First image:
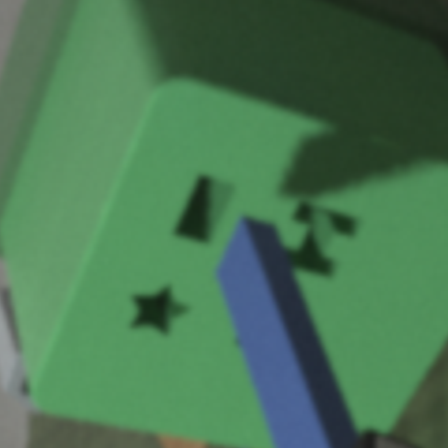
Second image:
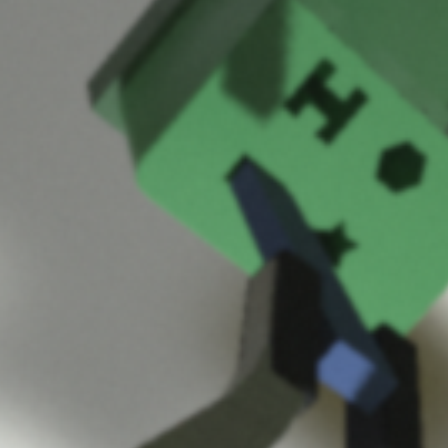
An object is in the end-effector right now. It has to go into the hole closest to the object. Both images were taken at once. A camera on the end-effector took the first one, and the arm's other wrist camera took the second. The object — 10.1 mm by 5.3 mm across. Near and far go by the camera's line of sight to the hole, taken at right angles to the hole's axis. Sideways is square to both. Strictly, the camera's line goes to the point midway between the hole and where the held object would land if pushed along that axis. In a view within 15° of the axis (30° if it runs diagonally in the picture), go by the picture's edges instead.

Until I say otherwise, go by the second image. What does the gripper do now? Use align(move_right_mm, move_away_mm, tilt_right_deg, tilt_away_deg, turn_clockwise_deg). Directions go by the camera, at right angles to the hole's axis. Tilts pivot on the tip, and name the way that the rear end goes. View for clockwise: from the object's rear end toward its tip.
align(-0.3, 3.9, 0, 0, 1)

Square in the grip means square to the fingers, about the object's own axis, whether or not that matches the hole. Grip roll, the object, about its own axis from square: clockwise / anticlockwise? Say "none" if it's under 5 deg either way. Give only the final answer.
none
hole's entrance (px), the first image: (204, 210)
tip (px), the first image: (244, 248)
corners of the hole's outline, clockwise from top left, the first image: (199, 173), (238, 185), (209, 244), (172, 234)
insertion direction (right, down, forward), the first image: [-0.28, -0.73, 0.62]
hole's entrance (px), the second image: (256, 183)
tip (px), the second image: (260, 189)
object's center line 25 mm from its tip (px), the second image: (287, 243)
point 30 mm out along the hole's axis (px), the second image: (285, 244)
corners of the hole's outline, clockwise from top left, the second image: (244, 152), (289, 188), (267, 214), (222, 178)
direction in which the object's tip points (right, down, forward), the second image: [-0.23, -0.45, 0.86]
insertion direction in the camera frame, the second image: [-0.23, -0.45, 0.87]
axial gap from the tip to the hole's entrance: 13.8 mm
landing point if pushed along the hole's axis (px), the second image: (248, 164)
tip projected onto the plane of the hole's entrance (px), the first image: (224, 194)
